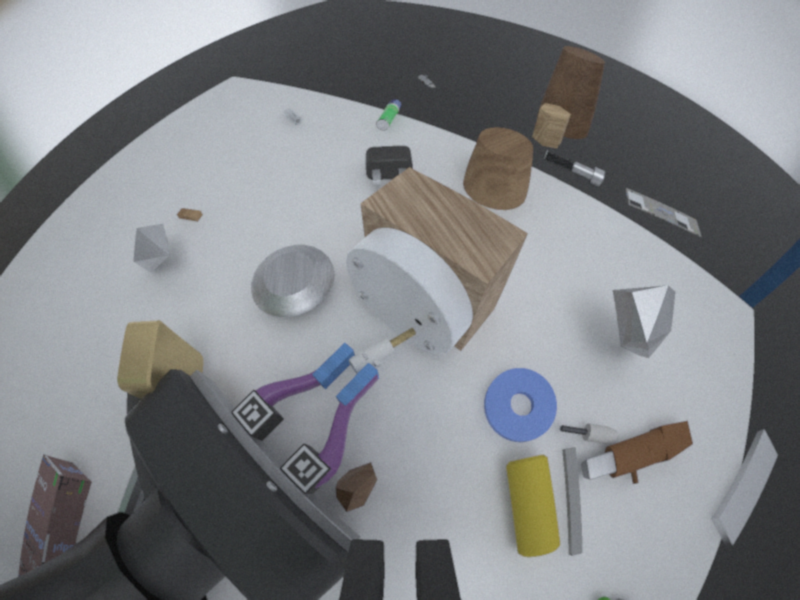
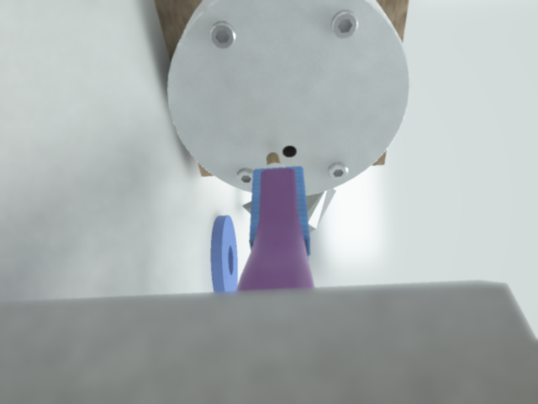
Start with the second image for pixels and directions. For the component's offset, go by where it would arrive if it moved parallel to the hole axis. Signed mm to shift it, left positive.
-5.6 mm
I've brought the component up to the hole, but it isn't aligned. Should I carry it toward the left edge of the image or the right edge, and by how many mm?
The right edge, 5.6 mm
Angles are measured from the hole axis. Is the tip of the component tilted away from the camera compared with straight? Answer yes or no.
yes
